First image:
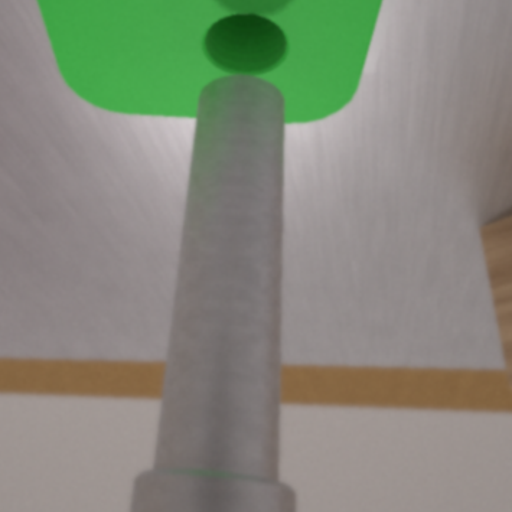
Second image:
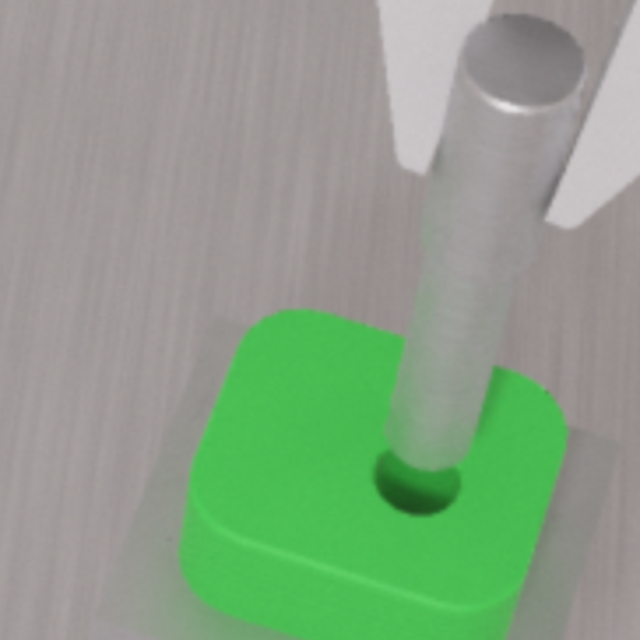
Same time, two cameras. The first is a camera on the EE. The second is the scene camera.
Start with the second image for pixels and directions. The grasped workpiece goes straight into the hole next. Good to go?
Yes. It's lined up and straight, so push it straight in.

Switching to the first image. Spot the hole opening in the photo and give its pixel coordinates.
(245, 46)

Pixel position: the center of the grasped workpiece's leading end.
(241, 103)

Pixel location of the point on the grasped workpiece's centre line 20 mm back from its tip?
(232, 235)

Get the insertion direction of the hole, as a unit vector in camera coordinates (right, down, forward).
[0.08, -0.81, 0.58]

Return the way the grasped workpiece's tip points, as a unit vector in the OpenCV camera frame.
[0.08, -0.81, 0.58]

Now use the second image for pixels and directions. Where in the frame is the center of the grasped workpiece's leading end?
(428, 433)

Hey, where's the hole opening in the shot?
(417, 476)

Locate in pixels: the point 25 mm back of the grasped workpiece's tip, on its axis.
(455, 329)

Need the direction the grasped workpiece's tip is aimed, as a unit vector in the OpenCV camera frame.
[-0.02, 0.59, 0.81]

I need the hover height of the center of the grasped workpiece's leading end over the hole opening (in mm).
10.9

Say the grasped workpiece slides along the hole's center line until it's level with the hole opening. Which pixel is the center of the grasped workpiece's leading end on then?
(418, 476)

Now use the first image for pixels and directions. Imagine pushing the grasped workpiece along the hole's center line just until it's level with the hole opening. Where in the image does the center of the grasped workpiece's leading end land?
(245, 45)
